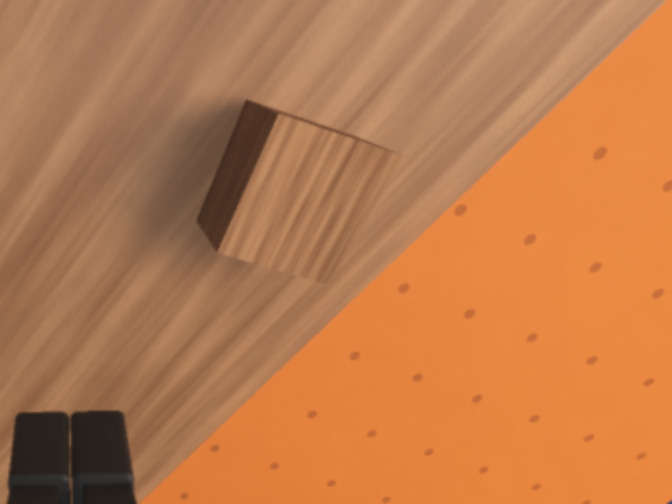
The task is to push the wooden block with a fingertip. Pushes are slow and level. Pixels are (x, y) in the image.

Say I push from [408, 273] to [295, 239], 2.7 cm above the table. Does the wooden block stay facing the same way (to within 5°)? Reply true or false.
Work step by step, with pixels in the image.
In the image, it goes mostly left.
The center of mass is at [287, 192]. Projected to the push's height, it's at [298, 200].
The push's line passes below the center of mass.
Pushing left, below the center of mass, turns it clockwise.
Answer: false
